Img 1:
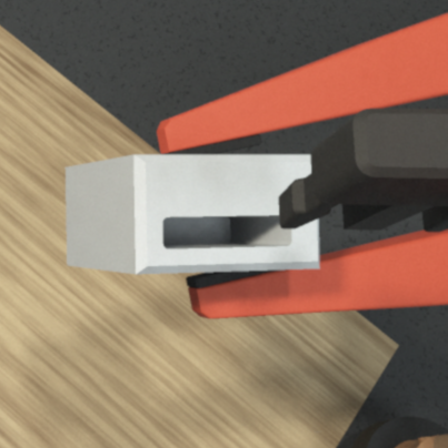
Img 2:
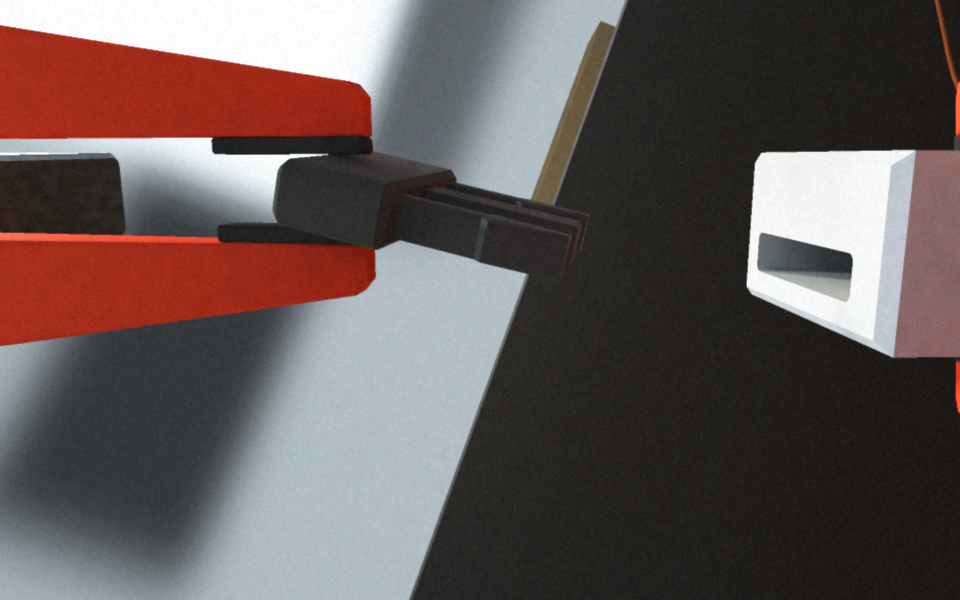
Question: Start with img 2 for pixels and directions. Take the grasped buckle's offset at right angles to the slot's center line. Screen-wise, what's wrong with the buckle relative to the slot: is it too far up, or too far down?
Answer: It's too far up on the screen.
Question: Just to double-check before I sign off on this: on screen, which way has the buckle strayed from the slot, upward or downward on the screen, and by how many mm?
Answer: Upward, 2.7 mm
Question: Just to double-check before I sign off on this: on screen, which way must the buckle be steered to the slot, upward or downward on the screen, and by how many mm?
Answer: Downward, 2.7 mm
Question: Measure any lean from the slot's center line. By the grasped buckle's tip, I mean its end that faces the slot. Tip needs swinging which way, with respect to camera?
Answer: Away from the camera.
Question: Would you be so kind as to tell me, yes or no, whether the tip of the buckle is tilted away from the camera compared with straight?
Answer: No
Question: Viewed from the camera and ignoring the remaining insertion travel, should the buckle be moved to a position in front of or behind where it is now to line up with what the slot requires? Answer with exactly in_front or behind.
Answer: behind
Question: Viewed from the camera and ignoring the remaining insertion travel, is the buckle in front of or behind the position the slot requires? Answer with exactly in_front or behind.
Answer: in_front
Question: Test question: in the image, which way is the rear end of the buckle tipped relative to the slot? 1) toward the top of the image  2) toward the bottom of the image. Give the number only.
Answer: 1
